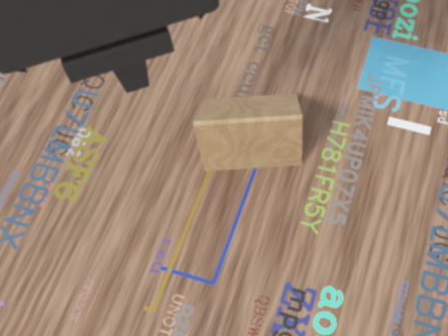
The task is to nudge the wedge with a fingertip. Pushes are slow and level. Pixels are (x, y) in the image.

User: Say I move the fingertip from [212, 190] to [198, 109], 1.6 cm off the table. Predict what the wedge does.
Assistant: It slides, and turns clockwise by about 50° (seen from above).
